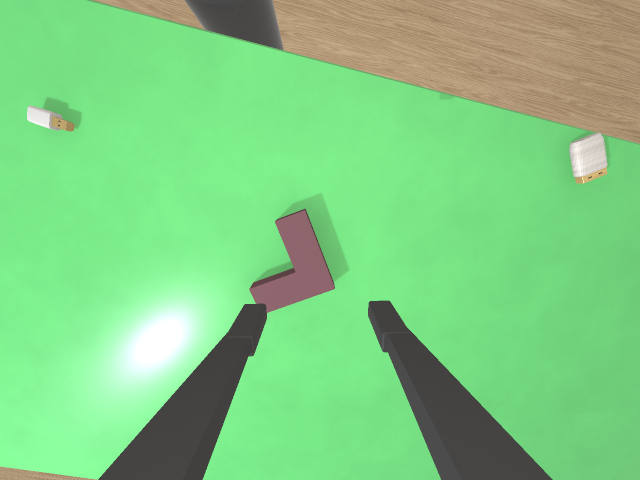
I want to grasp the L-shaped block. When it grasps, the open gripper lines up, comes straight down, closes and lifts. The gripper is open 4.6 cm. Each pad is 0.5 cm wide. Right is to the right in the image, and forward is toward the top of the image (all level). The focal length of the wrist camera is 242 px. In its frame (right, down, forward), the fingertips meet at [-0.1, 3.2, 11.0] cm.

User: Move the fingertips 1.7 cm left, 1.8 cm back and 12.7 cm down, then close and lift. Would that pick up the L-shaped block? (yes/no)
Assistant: no

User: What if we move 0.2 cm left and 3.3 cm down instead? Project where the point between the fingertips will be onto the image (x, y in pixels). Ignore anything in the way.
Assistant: [313, 281]

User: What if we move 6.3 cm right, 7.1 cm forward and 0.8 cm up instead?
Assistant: [488, 142]
